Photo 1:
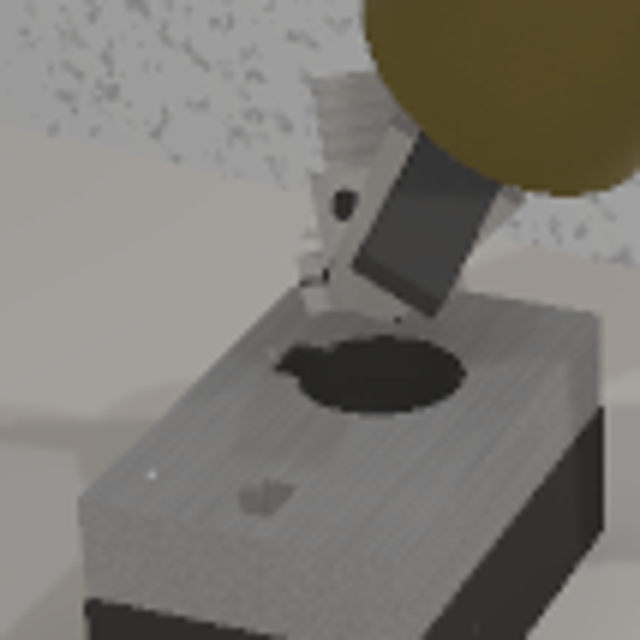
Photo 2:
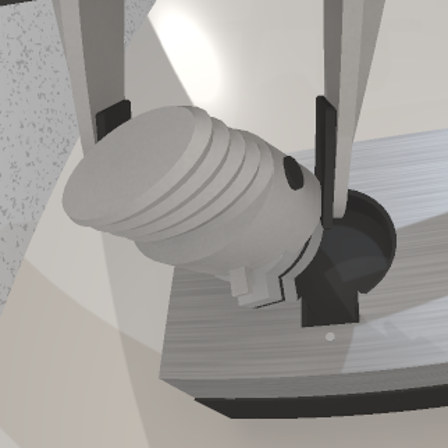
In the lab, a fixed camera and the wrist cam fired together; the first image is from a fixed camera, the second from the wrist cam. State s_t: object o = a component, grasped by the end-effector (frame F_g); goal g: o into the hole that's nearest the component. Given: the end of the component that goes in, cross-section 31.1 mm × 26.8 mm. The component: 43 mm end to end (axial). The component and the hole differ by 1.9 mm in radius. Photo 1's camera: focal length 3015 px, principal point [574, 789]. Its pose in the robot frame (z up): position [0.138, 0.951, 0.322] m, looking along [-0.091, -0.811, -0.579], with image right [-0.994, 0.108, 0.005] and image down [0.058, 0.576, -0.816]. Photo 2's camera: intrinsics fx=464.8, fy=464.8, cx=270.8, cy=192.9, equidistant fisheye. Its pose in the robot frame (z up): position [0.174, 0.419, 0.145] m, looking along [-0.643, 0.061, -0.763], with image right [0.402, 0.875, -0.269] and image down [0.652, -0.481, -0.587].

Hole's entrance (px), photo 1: [380, 374]
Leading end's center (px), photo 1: [396, 301]
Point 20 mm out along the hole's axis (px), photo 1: [377, 279]
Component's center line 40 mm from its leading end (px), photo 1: [361, 90]
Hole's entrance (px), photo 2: [327, 243]
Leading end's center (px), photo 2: [271, 228]
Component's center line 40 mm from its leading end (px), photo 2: [134, 172]
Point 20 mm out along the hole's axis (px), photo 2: [310, 193]
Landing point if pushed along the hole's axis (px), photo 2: [283, 251]
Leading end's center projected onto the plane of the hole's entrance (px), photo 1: [398, 350]
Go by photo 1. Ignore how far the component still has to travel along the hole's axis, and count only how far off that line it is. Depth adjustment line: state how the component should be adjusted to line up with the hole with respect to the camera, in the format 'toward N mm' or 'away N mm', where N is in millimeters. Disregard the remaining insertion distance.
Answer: toward 10 mm
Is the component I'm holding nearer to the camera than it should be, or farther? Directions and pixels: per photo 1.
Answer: It's farther than it should be.
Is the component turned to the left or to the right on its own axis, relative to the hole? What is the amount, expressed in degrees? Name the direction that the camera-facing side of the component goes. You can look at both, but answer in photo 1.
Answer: Right, 4 degrees
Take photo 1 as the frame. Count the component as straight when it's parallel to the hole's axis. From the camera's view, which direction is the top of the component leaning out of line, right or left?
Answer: Left
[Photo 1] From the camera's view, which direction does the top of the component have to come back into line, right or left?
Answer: Right
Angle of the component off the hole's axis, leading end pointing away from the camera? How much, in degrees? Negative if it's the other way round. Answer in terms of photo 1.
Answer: -23
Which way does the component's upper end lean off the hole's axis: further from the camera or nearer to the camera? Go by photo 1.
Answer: Further
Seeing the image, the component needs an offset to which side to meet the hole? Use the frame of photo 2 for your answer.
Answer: The right
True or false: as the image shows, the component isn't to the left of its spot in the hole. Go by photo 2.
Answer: False
